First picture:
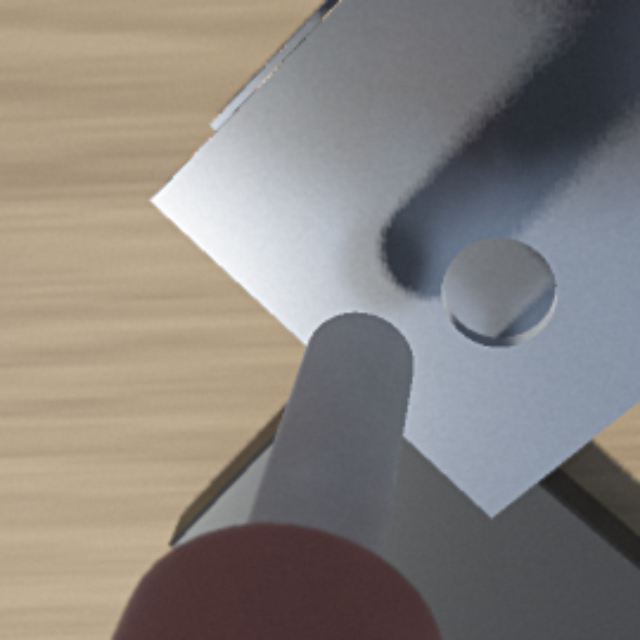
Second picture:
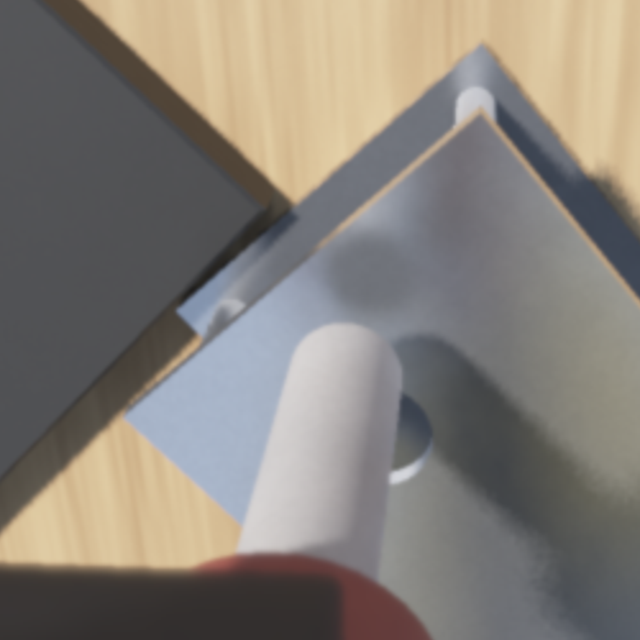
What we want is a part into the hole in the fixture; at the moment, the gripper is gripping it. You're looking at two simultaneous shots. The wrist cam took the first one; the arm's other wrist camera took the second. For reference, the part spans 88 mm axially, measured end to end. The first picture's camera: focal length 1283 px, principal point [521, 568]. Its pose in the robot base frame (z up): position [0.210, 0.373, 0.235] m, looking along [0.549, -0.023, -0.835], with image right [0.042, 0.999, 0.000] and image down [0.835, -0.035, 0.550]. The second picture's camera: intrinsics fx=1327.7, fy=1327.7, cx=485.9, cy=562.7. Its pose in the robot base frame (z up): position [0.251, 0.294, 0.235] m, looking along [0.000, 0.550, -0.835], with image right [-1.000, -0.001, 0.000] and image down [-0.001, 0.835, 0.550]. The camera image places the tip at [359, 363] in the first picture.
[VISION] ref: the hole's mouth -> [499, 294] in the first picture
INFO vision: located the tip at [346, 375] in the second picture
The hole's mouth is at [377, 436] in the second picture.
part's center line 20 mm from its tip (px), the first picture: [336, 453]
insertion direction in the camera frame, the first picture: [0.00, -0.55, 0.84]
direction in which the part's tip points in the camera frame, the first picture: [0.00, -0.55, 0.84]
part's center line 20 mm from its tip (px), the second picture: [327, 470]
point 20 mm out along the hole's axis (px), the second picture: [364, 525]
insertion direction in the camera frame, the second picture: [0.00, -0.55, 0.84]
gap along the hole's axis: 14 mm
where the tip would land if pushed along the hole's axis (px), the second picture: [357, 320]
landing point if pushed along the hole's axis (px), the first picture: [372, 312]
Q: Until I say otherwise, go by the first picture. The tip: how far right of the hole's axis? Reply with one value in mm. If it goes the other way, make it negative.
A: -14
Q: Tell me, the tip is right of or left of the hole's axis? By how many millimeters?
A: left, 14 mm
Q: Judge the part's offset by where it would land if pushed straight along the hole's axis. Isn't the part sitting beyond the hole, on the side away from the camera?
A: Yes
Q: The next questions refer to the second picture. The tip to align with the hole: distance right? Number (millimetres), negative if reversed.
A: 4
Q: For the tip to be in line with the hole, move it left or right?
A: right
